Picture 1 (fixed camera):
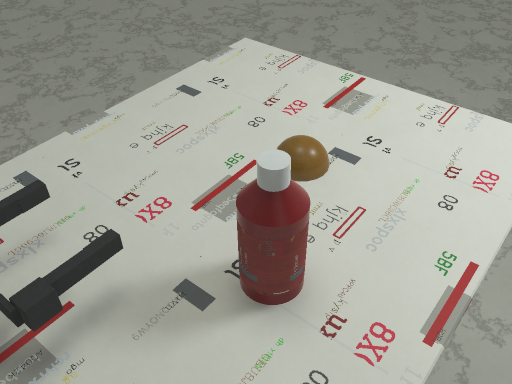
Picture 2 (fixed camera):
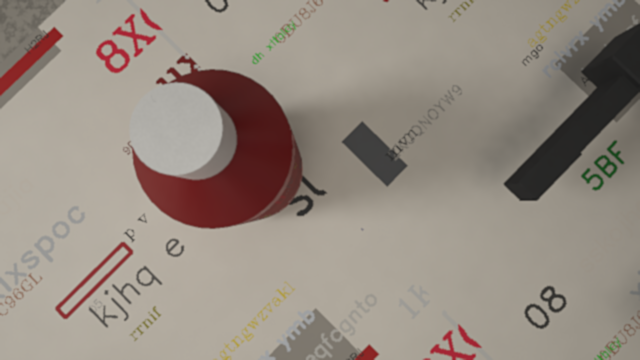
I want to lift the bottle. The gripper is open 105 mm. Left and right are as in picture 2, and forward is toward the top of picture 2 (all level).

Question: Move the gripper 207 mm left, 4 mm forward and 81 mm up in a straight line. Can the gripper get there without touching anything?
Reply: No.
